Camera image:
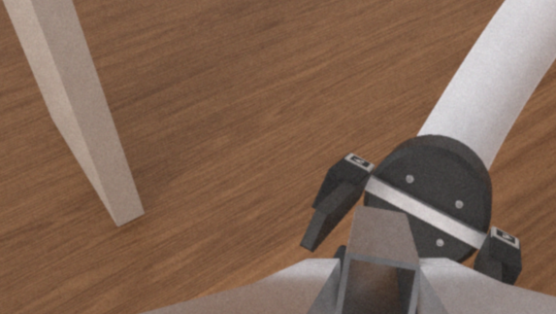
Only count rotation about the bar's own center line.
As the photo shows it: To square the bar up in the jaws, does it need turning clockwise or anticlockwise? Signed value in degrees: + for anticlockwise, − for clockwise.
10
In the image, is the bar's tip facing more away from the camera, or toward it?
away
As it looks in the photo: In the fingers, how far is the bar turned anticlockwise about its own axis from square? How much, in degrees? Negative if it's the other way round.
-10
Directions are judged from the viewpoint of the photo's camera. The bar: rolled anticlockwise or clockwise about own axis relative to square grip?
clockwise
